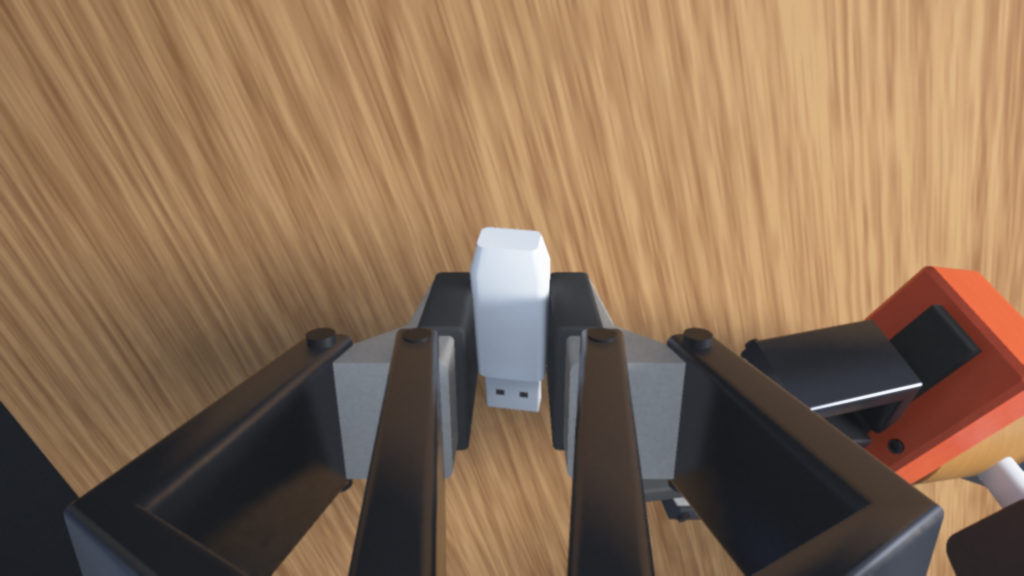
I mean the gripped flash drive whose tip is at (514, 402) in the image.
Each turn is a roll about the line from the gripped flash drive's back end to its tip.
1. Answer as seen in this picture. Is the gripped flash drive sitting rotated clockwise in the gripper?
Yes

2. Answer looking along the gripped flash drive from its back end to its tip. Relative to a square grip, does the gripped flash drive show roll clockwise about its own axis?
Yes

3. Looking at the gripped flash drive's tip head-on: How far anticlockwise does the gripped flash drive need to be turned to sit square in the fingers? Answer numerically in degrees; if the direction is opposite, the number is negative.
-9

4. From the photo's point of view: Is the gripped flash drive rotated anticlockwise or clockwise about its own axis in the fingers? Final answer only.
Clockwise
